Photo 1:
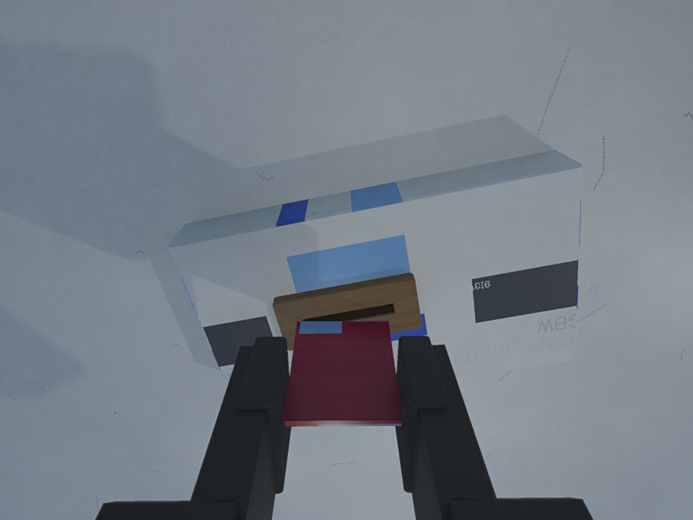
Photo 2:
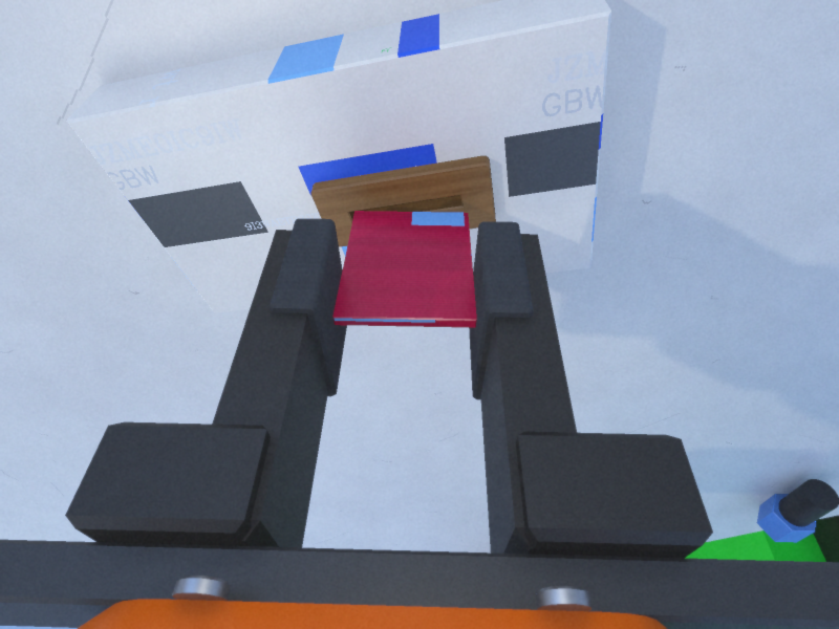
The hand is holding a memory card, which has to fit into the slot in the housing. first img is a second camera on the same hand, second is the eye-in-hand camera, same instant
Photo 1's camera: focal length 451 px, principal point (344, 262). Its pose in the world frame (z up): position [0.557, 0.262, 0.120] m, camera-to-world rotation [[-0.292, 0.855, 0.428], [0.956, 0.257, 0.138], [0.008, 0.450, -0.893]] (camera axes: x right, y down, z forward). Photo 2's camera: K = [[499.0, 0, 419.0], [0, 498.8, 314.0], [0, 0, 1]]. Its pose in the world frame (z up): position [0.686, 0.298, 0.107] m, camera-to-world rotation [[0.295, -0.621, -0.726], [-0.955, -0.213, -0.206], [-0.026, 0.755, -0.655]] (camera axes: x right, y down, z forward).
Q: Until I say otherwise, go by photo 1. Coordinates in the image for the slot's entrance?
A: (348, 316)

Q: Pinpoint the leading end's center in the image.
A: (342, 323)

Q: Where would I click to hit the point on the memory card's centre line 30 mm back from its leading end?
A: (343, 415)

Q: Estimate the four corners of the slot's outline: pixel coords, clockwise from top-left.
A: (302, 320), (392, 304), (394, 312), (304, 328)

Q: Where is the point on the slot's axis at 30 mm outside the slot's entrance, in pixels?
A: (350, 396)

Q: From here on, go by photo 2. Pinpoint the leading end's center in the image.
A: (411, 215)

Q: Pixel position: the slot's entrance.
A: (405, 209)

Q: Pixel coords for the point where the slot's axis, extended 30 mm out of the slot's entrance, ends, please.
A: (397, 313)

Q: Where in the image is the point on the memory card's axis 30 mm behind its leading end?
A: (405, 314)

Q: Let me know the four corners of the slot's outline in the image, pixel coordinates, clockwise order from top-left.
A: (349, 212), (460, 195), (462, 206), (352, 222)

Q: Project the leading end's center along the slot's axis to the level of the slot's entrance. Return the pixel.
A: (411, 207)

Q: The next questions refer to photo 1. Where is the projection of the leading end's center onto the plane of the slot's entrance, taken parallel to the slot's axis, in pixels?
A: (342, 318)

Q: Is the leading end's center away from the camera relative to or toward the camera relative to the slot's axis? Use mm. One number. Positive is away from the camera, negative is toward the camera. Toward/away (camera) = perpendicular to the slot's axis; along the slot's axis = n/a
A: 0.5

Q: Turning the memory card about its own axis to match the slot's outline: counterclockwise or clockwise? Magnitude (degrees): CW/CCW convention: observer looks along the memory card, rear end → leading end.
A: counterclockwise, 11 degrees

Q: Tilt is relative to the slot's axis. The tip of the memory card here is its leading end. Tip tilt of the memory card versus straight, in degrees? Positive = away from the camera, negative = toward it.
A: -4°
